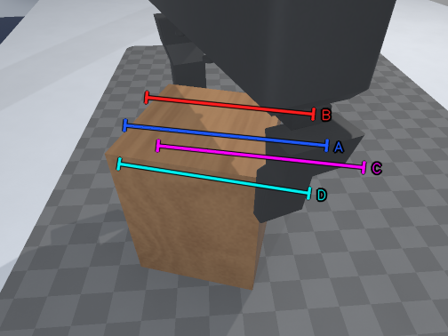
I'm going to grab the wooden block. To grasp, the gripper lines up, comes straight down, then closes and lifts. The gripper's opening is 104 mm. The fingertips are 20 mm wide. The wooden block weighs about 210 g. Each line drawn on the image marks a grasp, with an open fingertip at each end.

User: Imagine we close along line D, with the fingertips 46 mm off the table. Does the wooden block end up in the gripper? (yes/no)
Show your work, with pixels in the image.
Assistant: Open fingertips: (119, 163) and (309, 193)
Way in: clear.
The fingers overlap it by 33 mm from their tips.
Width at the pads: 64 mm
Once gripped, the pads press on it head-on.
Weight: about 210 g
Center of mass: (209, 185), 3 mm horizontally from the middle of where it's gripped
The pads can hold that.
Answer: yes
